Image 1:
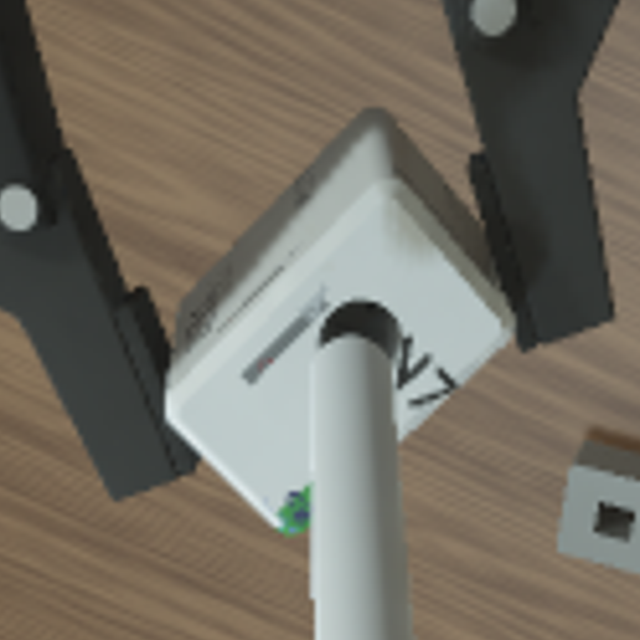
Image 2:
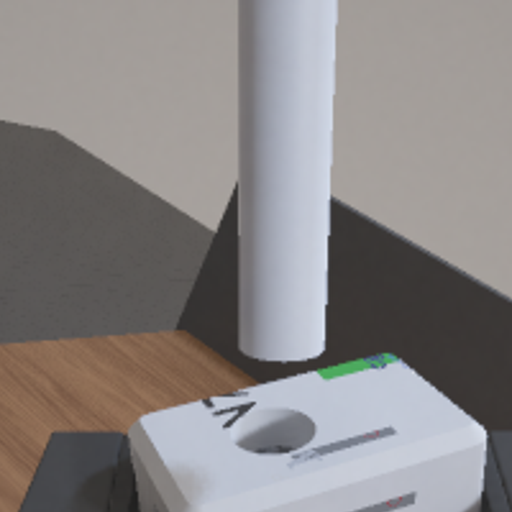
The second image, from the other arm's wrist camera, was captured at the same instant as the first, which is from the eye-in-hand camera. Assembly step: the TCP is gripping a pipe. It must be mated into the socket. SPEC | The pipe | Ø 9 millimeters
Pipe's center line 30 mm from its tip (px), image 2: (286, 40)
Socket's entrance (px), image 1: (360, 345)
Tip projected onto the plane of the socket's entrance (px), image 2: (285, 432)
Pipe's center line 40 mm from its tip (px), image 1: (361, 579)

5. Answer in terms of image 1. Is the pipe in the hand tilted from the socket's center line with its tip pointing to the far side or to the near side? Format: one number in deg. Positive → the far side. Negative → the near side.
-9

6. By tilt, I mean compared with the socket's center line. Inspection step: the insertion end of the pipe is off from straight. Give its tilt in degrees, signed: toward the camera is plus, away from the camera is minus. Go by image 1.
9°
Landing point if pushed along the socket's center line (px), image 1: (347, 345)
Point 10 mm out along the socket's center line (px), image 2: (268, 351)
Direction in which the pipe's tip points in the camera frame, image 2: [-0.01, 0.92, 0.40]
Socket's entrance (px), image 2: (273, 430)
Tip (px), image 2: (281, 346)
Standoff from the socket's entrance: 10.8 mm

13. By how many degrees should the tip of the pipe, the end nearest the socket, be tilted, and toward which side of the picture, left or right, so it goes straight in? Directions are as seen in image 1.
2° to the left

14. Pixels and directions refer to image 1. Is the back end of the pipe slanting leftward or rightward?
It slants leftward.
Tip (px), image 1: (350, 376)

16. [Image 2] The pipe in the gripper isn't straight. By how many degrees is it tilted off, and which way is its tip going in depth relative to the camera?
8°, tip toward the camera

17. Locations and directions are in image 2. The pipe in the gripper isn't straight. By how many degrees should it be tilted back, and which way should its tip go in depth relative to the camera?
8°, tip away from the camera
